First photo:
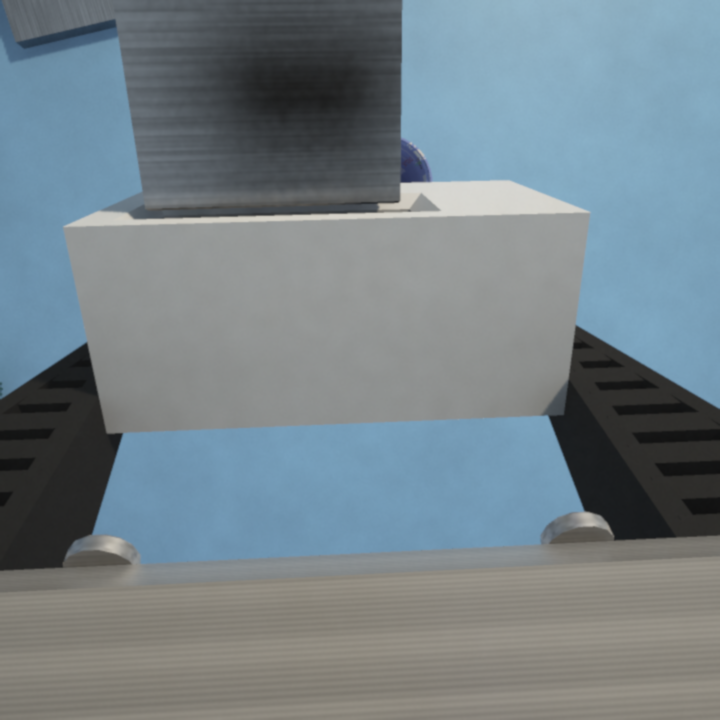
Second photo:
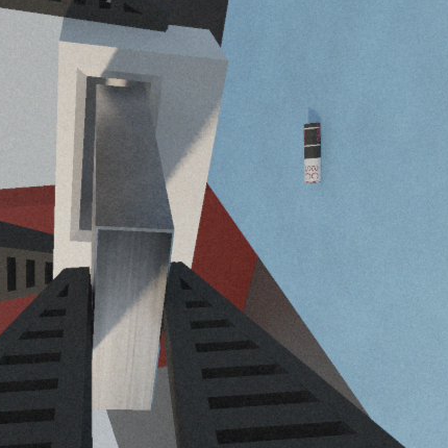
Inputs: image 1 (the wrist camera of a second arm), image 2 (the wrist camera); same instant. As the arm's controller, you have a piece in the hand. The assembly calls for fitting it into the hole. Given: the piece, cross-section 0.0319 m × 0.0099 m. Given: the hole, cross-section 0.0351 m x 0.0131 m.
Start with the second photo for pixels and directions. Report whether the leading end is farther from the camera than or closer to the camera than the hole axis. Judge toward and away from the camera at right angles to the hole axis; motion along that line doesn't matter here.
Closer
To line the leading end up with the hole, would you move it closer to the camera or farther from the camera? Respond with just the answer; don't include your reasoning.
Farther
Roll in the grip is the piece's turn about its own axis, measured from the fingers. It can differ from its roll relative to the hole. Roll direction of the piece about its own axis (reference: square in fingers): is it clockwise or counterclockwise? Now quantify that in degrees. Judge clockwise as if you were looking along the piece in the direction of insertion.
Clockwise, 6°
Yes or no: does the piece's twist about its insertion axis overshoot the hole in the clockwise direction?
No
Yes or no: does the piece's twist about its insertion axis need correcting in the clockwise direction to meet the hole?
Yes
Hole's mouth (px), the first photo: [284, 204]
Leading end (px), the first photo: [276, 201]
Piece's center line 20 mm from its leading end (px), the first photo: [264, 31]
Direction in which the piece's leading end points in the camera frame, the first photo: [0.02, 0.92, 0.39]
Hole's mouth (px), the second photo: [112, 165]
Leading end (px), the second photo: [116, 161]
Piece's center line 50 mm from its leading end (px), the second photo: [125, 294]
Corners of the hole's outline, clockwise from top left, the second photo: [86, 78], [152, 85], [134, 237], [78, 234]
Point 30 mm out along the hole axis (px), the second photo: [116, 233]
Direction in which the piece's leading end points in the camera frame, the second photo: [-0.09, -0.60, 0.79]
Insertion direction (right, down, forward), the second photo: [-0.09, -0.60, 0.79]
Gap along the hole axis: 0.4 mm
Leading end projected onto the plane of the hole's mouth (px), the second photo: [116, 160]
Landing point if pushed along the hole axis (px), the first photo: [276, 204]
